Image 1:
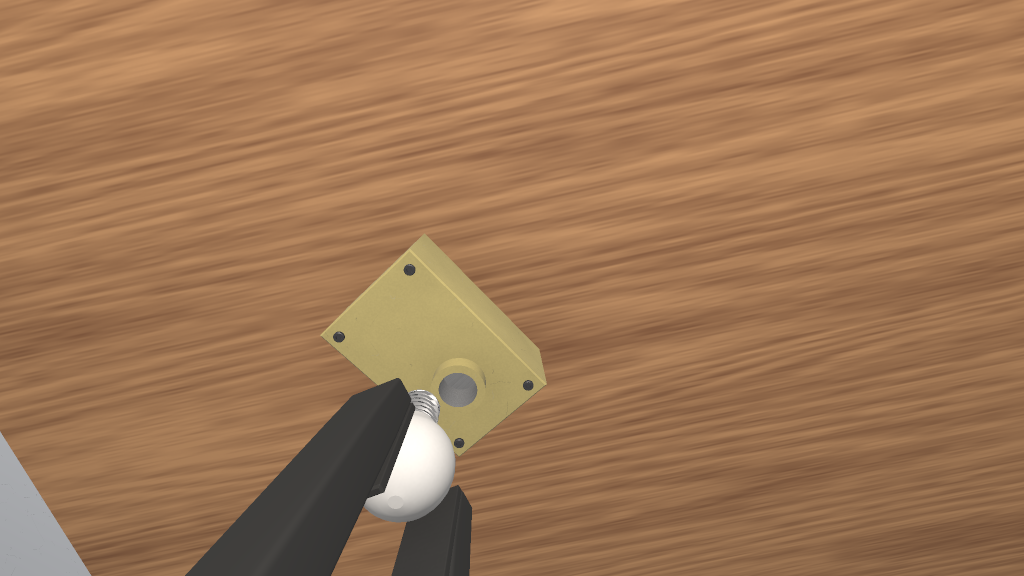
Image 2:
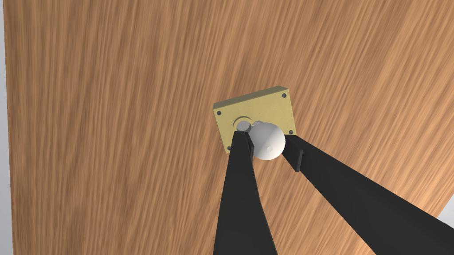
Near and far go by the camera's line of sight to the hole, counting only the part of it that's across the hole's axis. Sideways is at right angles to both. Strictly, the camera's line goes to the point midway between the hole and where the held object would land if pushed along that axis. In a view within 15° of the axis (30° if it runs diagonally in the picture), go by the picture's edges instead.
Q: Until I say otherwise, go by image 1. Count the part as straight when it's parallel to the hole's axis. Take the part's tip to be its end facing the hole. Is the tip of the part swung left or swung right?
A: It's swung left.

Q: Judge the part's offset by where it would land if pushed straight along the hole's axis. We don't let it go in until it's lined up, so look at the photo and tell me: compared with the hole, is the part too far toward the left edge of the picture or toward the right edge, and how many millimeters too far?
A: Toward the left edge, 12 mm

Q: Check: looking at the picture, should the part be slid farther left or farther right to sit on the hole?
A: Farther right

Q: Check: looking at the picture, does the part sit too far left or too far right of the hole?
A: Too far left

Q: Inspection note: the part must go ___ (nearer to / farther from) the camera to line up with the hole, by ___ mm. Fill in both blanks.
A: Farther from, 3 mm

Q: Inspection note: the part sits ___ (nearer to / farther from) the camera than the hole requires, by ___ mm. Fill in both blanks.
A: Nearer to, 3 mm
